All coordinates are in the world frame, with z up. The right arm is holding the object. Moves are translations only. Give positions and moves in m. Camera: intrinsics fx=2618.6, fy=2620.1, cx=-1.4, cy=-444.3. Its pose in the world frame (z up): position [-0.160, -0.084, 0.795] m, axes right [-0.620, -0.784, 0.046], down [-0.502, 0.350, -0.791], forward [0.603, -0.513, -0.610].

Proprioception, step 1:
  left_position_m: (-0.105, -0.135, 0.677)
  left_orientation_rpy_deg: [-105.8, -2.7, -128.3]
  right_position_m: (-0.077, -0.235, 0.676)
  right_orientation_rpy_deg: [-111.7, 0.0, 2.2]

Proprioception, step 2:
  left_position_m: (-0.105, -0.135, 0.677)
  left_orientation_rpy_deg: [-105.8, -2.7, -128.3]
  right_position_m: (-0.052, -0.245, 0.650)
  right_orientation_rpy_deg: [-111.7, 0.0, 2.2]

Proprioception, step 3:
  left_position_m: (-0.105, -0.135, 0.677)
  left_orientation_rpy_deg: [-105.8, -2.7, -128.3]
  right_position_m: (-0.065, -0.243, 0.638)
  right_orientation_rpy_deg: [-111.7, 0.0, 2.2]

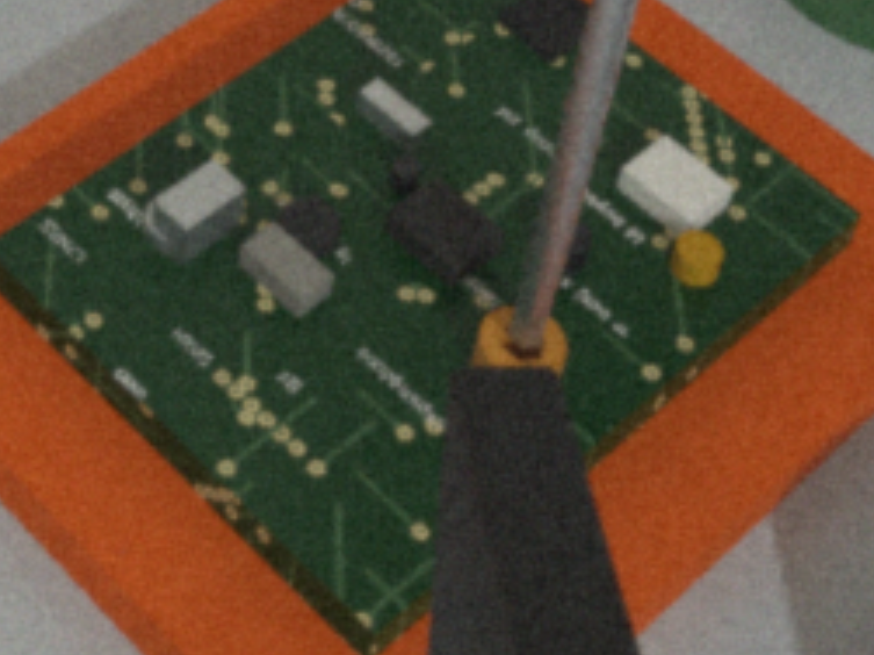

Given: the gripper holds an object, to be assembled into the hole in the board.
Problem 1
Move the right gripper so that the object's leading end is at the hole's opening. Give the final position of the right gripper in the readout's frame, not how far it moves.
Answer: (-0.065, -0.243, 0.637)

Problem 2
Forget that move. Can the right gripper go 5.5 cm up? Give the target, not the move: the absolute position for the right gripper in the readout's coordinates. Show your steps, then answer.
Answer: Now at (-0.065, -0.243, 0.638)
Move by (0.000, 0.000, 0.055)
x: -0.065 + 0.000 = -0.065
y: -0.243 + 0.000 = -0.243
z: 0.638 + 0.055 = 0.693
Final answer: (-0.065, -0.243, 0.693)
